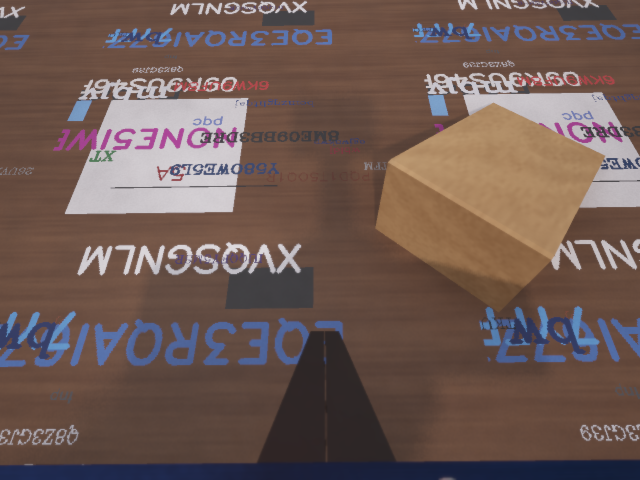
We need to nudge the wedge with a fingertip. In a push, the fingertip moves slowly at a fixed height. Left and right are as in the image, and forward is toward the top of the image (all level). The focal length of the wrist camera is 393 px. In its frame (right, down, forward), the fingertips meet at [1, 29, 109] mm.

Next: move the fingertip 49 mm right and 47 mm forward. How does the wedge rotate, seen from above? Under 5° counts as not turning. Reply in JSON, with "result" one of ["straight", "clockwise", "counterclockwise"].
{"result": "straight"}

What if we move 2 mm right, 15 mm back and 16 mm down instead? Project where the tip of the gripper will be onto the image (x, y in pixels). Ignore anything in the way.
[333, 410]

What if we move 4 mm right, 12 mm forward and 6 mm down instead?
[337, 311]

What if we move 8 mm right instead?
[352, 344]

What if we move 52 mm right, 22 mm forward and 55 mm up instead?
[605, 137]
